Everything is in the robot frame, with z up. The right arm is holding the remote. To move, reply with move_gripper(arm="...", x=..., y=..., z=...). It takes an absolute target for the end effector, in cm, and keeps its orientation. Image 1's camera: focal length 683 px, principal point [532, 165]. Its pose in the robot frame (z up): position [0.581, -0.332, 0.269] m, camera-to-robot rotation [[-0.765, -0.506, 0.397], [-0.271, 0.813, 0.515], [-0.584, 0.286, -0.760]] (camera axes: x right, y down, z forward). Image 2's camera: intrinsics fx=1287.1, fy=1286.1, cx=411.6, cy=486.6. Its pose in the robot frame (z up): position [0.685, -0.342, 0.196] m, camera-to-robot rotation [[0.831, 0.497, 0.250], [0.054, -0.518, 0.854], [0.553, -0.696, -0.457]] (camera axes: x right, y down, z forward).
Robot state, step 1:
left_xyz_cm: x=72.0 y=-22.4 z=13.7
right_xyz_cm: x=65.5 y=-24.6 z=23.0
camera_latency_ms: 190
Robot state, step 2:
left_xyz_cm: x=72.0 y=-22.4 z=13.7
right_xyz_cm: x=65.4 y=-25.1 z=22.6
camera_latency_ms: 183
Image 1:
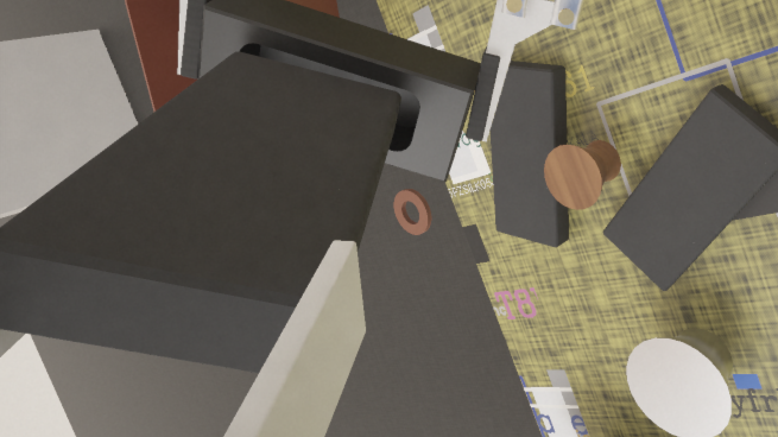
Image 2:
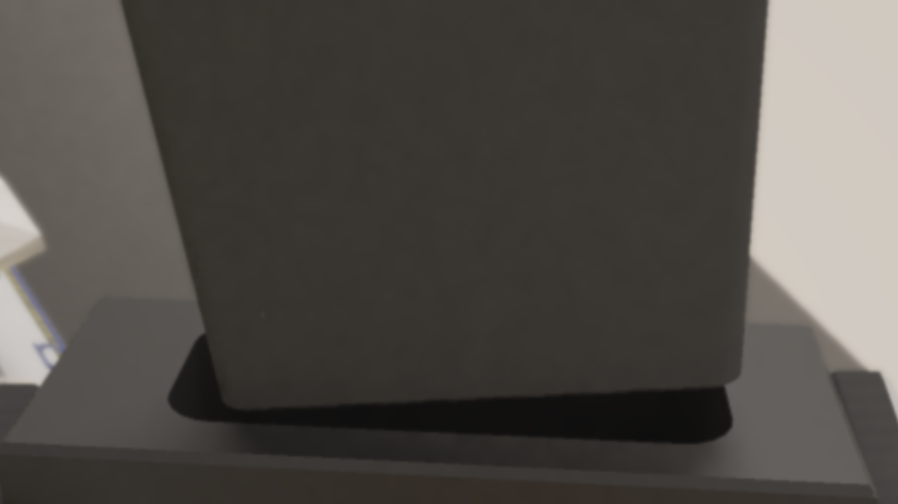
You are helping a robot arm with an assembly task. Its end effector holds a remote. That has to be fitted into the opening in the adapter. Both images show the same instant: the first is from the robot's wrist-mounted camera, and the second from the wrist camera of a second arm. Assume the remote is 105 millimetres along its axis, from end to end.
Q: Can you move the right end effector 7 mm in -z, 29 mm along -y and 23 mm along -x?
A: move_gripper(arm="right", x=63.1, y=-28.0, z=21.9)
